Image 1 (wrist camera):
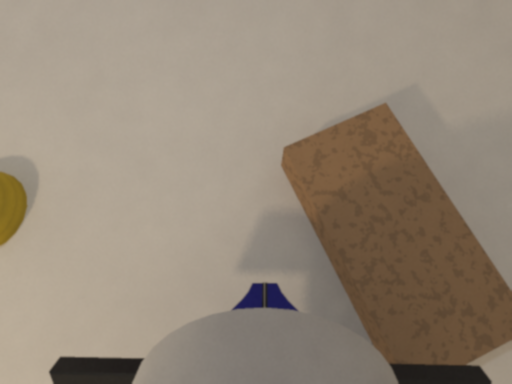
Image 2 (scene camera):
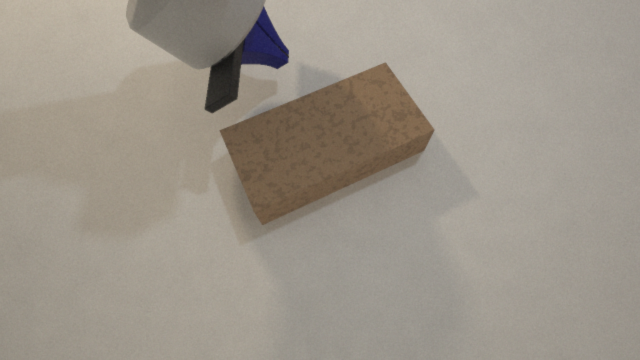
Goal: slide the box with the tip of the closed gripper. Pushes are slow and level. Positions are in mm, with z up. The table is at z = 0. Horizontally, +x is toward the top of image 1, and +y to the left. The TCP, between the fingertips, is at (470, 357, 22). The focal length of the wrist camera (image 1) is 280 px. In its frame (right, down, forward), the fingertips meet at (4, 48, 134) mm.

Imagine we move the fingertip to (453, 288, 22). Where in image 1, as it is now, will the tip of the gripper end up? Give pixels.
(417, 332)

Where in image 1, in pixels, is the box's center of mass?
(385, 232)

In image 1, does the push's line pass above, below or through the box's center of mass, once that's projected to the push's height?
Below it

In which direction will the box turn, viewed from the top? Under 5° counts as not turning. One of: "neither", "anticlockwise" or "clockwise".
anticlockwise

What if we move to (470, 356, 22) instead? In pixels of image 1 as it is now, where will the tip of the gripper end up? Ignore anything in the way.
(267, 291)
